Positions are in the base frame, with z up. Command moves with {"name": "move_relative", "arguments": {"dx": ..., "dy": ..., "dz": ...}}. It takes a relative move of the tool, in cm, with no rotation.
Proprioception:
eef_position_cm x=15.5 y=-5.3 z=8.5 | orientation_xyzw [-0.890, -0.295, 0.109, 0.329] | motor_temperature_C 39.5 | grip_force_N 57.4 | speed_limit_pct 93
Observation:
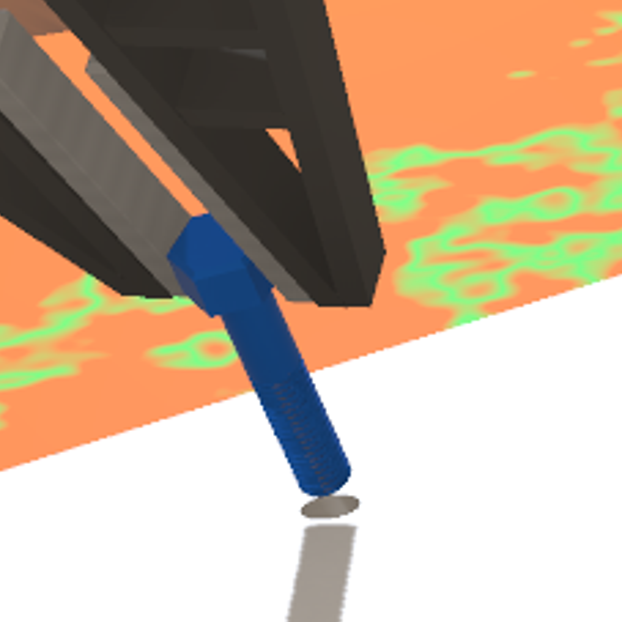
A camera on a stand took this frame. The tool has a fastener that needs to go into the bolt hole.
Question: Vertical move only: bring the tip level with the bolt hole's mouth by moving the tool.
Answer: {"name": "move_relative", "arguments": {"dx": 0.0, "dy": 0.0, "dz": -0.2}}
